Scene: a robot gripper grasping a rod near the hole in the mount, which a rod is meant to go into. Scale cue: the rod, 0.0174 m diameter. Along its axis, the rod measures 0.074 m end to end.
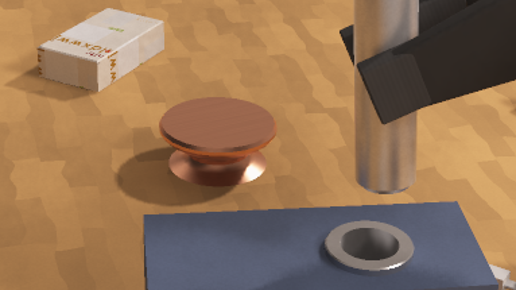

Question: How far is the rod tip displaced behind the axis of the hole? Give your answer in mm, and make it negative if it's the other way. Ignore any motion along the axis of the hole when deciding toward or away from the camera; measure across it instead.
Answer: -2.0
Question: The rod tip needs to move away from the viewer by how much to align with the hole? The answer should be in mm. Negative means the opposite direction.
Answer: +2.0
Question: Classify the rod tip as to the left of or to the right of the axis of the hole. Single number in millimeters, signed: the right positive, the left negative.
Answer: +3.1
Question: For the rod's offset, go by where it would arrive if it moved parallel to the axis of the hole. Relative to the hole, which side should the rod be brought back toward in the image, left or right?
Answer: Left
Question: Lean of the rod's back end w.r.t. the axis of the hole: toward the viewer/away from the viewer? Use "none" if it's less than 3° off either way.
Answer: Away
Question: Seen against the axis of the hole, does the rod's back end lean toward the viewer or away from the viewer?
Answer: Away
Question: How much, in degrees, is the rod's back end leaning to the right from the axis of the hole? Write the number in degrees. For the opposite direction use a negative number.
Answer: -5
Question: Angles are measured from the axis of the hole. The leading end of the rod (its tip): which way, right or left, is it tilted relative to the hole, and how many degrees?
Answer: Right, 5°
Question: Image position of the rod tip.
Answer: (385, 184)
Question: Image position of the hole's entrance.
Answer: (369, 243)
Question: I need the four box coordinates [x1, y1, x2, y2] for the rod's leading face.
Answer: [362, 174, 409, 194]
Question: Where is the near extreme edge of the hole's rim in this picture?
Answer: (368, 260)
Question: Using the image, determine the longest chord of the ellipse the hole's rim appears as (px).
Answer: 59 px
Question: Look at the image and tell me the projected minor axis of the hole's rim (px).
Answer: 32 px
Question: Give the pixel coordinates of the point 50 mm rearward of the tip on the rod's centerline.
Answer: (386, 14)
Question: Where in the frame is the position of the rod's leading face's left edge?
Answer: (362, 183)
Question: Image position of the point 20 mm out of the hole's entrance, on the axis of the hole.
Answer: (374, 184)
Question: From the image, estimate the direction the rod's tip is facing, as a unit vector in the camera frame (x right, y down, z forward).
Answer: [-0.01, 0.92, 0.40]
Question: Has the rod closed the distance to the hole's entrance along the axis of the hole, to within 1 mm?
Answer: No
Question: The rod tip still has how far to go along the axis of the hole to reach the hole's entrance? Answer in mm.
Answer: 21.7 mm
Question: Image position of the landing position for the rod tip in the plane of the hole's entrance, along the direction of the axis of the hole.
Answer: (380, 248)
